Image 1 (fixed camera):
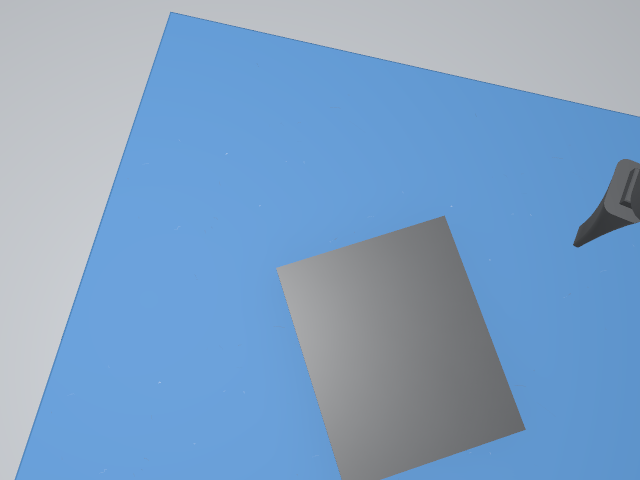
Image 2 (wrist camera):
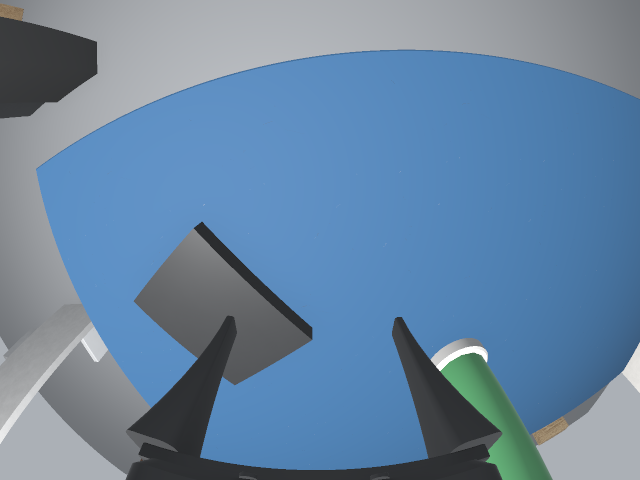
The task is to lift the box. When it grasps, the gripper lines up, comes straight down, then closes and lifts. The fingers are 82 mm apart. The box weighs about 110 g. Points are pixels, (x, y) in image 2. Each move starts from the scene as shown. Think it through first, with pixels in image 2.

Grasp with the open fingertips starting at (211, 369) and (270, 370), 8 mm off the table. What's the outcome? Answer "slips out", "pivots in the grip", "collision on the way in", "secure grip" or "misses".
Way in: clear.
The fingers overlap it by 13 mm from their tips.
They meet a corner or a slope.
That's too steep for friction to hold.
Answer: slips out

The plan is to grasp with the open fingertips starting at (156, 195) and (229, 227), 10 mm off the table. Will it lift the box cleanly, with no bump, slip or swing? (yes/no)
Way in: clear.
Between the pads: nothing. They close 3 mm to the side of it.
Answer: no
